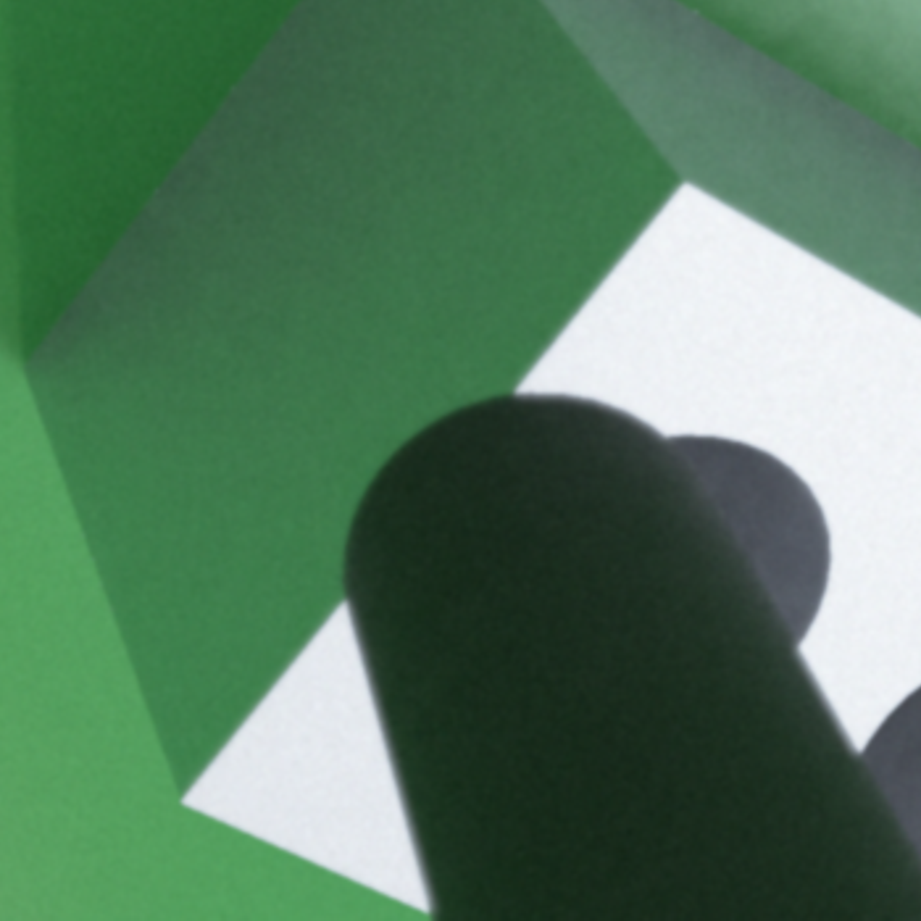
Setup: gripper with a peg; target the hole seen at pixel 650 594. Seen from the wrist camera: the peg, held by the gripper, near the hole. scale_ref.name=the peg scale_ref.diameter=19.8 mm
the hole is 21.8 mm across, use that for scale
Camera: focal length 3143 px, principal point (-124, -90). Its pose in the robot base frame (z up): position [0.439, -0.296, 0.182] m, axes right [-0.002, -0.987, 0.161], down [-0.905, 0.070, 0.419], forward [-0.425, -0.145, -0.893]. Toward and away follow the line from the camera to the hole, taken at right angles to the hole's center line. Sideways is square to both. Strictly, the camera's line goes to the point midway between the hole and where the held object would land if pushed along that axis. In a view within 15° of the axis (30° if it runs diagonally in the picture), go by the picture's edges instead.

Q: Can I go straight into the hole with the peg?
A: No. Tilt the peg's rear end 3° right and 15° farther from the camera, pivoting on its leading end. Shift the peg 5 mm right and 15 mm farther from the camera. Then push it straight in.
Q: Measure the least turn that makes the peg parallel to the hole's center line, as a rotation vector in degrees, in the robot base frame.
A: [10, -12, 0]
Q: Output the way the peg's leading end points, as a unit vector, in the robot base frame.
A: [-0.20, -0.18, -0.96]
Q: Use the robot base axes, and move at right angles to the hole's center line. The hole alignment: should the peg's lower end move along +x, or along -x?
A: -x
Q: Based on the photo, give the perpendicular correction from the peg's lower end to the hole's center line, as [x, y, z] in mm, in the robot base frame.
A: [-10.9, -11.6, 0.0]
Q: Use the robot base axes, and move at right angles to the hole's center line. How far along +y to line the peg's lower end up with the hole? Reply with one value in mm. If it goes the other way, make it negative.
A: -12
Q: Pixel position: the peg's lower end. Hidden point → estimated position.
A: (527, 552)
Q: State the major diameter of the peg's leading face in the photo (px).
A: 303 px
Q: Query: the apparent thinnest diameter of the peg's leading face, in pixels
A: 274 px
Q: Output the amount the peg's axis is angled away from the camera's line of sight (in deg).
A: 27°
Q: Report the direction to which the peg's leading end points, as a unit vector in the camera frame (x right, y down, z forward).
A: [0.02, -0.24, 0.97]
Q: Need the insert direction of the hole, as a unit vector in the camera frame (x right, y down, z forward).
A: [-0.16, -0.42, 0.89]
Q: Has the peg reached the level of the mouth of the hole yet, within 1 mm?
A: no
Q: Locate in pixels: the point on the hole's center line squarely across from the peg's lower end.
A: (713, 695)
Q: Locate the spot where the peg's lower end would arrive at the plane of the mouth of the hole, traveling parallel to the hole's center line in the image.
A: (470, 453)
